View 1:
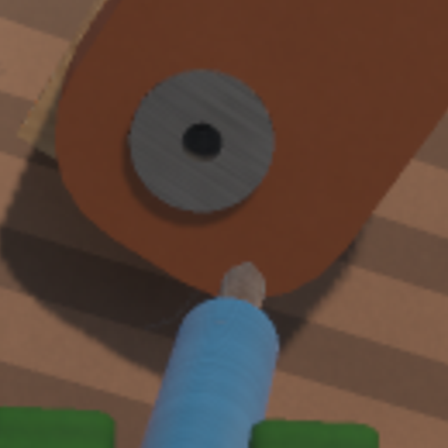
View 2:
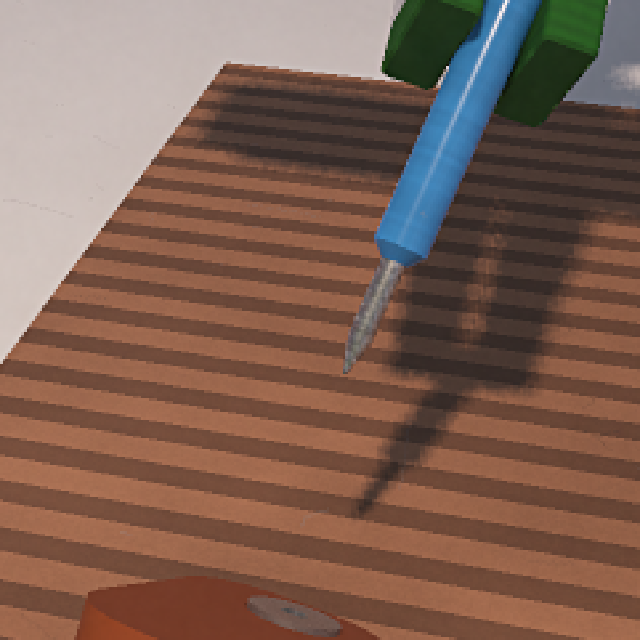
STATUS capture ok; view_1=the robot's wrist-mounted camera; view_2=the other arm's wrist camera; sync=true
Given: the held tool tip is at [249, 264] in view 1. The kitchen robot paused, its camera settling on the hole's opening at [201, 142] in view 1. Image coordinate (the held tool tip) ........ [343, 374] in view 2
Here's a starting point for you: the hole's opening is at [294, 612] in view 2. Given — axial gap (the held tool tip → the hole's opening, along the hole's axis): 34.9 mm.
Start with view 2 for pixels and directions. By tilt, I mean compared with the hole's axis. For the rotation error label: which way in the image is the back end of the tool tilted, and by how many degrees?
Right, 7°

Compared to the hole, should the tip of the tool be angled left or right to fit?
Right.

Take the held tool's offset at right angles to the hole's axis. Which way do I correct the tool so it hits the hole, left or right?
right

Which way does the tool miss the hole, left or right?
left

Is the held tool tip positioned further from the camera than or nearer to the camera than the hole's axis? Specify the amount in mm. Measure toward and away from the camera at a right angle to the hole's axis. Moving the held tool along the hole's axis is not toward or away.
0.7 mm nearer

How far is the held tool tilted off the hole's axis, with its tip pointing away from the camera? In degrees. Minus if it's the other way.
-2

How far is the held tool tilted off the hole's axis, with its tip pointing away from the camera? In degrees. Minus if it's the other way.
-2
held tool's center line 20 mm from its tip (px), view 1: [225, 353]
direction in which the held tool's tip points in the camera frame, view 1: [0.08, -0.42, 0.91]
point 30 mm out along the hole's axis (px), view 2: [358, 415]
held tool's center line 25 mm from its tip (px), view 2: [420, 202]
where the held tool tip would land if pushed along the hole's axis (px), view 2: [270, 606]
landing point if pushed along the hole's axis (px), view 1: [239, 145]

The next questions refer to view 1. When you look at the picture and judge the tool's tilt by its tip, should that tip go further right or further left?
The tip should go further left.

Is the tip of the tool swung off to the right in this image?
Yes.
